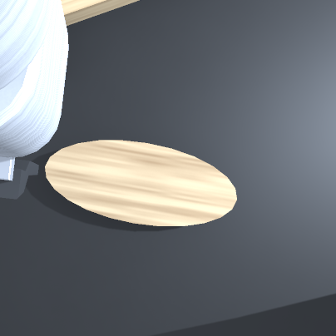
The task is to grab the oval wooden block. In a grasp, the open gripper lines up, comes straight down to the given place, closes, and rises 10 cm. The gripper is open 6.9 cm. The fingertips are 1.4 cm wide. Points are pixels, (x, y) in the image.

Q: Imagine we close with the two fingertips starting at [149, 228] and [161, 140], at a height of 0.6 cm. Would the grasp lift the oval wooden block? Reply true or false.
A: true
